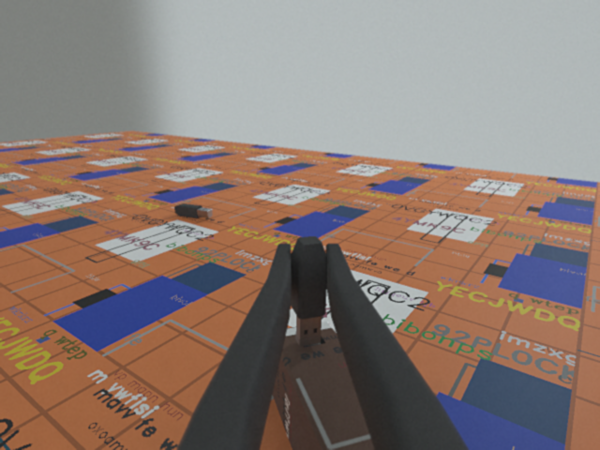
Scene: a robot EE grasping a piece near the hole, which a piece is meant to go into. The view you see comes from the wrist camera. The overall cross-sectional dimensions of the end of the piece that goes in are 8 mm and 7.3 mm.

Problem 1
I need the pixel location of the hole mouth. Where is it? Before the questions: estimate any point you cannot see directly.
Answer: (311, 339)

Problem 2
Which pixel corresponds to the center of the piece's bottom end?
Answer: (306, 339)

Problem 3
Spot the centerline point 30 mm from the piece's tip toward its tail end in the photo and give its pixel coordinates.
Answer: (309, 264)

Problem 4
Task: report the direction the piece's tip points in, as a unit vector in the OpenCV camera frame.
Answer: [-0.02, 0.95, 0.32]

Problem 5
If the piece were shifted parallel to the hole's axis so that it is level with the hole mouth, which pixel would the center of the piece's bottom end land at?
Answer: (306, 344)

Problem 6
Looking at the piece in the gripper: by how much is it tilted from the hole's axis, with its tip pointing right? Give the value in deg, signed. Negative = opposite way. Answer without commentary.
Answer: -0.8

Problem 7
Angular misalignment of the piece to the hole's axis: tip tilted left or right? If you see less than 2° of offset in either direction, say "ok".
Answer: ok

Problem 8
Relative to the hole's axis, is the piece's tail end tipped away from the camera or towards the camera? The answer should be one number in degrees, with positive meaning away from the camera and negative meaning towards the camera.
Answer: 0.4

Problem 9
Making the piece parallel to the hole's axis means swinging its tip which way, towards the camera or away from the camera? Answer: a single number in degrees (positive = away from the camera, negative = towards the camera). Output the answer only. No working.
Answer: 0.4

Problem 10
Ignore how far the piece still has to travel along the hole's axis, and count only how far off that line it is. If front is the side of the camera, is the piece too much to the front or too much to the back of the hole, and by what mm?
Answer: Too much to the front, 3 mm.

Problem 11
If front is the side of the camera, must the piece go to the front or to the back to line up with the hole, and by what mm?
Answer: To the back, 3 mm.
